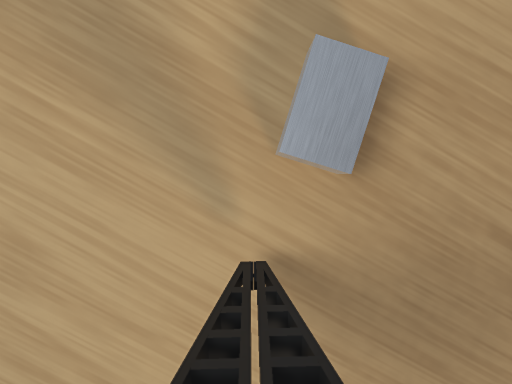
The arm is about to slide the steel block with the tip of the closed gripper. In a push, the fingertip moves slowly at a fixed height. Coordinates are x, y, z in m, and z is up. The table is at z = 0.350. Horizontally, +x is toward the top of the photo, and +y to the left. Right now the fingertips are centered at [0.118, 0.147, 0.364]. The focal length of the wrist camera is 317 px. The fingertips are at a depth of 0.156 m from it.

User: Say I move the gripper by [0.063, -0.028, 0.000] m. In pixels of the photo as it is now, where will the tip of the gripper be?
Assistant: [311, 136]

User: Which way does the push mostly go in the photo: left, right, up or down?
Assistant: up

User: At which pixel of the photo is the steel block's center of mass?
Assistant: [327, 110]

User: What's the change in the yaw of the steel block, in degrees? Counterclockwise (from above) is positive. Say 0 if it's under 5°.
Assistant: 0

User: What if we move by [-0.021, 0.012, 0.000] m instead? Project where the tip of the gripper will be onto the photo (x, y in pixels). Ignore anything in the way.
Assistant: [228, 306]

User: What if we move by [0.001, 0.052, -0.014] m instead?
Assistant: [155, 255]
